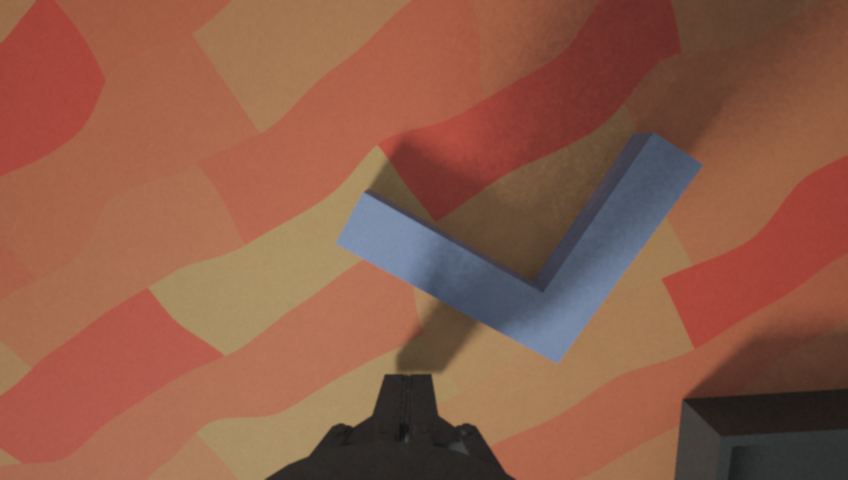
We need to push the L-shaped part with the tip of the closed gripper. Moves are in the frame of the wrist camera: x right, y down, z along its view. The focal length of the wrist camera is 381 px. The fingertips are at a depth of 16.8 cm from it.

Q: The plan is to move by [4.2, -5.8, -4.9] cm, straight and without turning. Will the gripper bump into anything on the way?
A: No.
